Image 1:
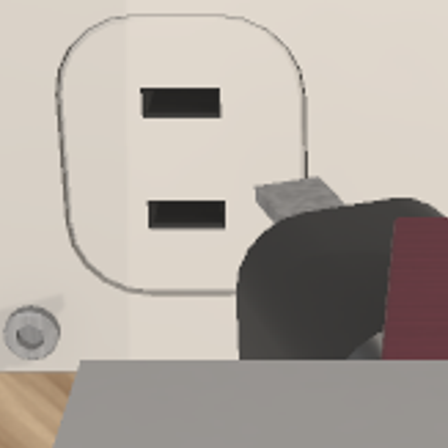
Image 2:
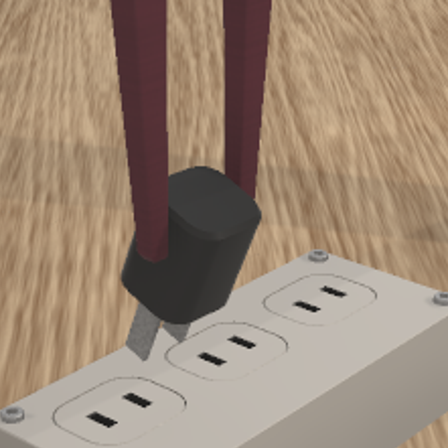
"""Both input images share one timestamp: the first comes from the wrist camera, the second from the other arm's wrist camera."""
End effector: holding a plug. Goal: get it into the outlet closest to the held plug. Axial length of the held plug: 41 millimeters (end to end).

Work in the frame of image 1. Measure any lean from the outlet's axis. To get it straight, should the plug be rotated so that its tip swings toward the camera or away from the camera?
Toward the camera

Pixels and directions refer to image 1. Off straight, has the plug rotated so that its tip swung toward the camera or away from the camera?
Away from the camera

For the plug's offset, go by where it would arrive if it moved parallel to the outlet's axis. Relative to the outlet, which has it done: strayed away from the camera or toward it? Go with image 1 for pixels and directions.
toward

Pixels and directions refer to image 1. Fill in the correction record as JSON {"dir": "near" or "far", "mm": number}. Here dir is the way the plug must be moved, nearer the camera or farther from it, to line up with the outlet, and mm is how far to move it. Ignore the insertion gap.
{"dir": "far", "mm": 3.1}

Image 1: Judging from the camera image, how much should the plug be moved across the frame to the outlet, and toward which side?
11.9 mm toward the left

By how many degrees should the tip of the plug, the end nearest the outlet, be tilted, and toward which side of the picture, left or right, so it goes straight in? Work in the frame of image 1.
20.9° to the right

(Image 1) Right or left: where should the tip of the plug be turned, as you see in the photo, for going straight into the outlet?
right
